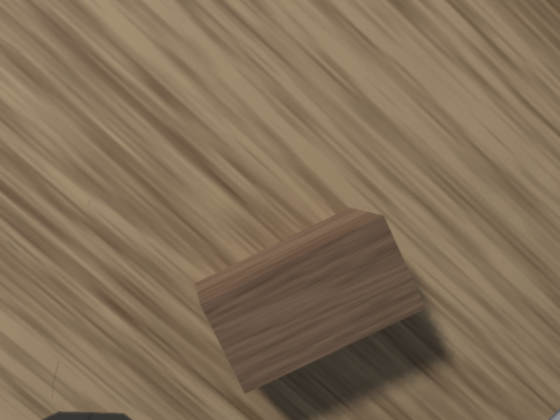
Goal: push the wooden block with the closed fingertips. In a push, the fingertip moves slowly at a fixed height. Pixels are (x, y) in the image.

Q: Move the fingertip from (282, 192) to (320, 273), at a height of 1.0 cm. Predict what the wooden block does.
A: It slides, and turns clockwise by about 30° (seen from above).
